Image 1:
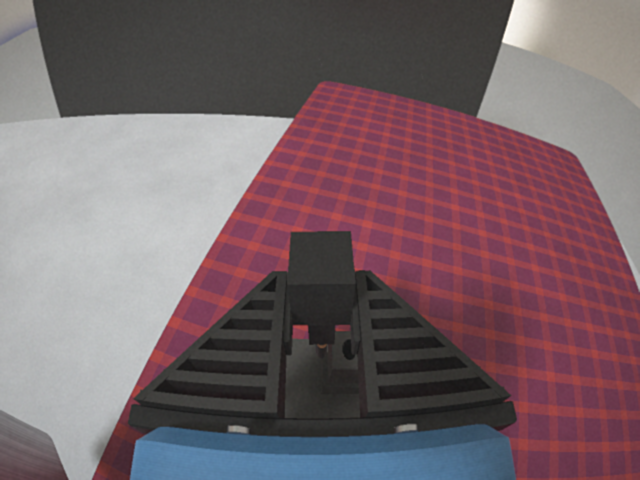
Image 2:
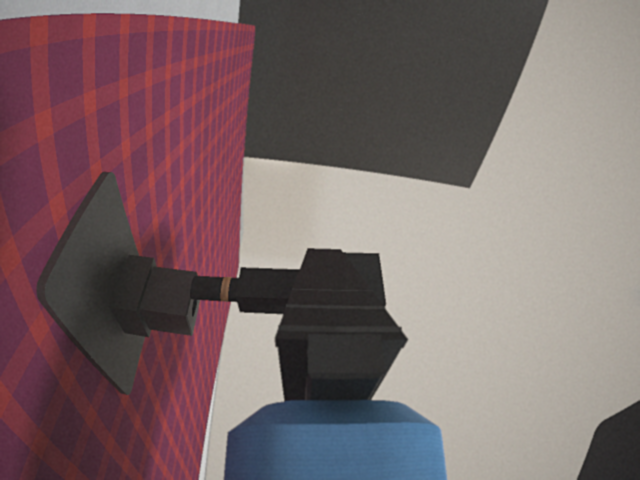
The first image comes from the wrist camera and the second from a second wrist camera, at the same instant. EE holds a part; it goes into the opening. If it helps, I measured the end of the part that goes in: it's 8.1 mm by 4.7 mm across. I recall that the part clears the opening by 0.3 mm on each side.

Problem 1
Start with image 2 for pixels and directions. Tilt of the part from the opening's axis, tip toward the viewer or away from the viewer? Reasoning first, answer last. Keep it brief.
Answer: If it were straight, the part would be seen about 77° from end-on
It's seen about 72° from end-on
Its tail end leans 77 - 72 = 5° toward the viewer, so its tip points away from the viewer
Answer: away
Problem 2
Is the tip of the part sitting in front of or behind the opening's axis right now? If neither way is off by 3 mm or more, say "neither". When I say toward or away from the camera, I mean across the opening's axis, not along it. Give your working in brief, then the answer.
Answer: Image 2: tip at (193, 287), opening at (194, 304)
Image 1: tip at (321, 348), opening at (349, 349)
Let g be the gap along the axis, d the offset away from image 2's camera, and s the offset downward in image 2
s ≈ -5.1 mm
In image 2 it looks -1.1 mm out along the axis: 0.98 g + 0.22 d = -1.1
In image 1 it looks -3.5 mm out along the axis: 0.45 g + 0.72 d - 0.53 s = -3.5
Solving: g = 0.9 mm, d = -9.2 mm
Answer: in front
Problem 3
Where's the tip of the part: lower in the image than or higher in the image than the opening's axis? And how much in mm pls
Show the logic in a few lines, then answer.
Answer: Tip at (193, 287), opening at (194, 304)
Gap along the axis ≈ 1.0 mm
Pushed straight in, it lands at (190, 286)
Its miss has a component of 16.5 px toward the top of the picture
Scale that way ≈ 3.22 px/mm
Offset = 16.5 / 3.22 = 5.1 mm
Answer: higher, 5.1 mm
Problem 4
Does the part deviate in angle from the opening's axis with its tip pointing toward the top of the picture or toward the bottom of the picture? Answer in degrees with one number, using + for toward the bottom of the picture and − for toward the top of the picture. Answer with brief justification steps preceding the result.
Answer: Tip at (193, 287)
50 mm back along its center line: (362, 293)
If it were straight, that would be at (359, 303)
The difference has a component of 9.3 px toward the top of the picture
At about 3.36 px/mm, that's 9.3 / 3.36 = 2.8 mm
Its tail end leans asin(2.8 / 50) = 3° that way, so its tip points toward the bottom of the picture
Answer: 3
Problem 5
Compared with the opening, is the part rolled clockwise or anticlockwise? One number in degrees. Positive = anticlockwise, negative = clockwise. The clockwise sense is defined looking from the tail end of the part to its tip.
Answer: 0
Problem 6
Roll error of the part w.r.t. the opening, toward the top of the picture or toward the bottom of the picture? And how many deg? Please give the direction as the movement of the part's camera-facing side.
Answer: 0°
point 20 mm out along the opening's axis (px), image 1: (358, 324)
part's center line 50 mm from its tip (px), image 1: (321, 267)
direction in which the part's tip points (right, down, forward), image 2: [-1.00, -0.03, -0.04]
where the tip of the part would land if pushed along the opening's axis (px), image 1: (321, 350)
